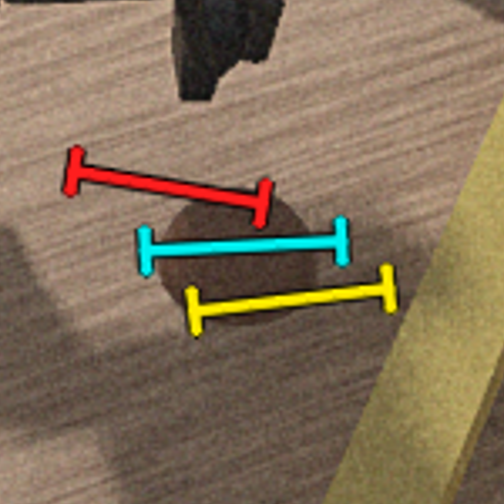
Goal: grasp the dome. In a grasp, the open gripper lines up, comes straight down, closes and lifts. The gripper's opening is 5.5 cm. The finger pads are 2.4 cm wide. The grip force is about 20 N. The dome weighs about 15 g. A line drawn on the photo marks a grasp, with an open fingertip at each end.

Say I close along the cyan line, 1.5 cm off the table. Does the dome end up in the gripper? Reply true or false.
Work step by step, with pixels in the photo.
Open fingertips: [145, 251] and [341, 241]
Way in: clear.
The fingers overlap it by 0.8 cm from their tips.
They meet a corner or a slope.
That's too steep for friction to hold.
Answer: false
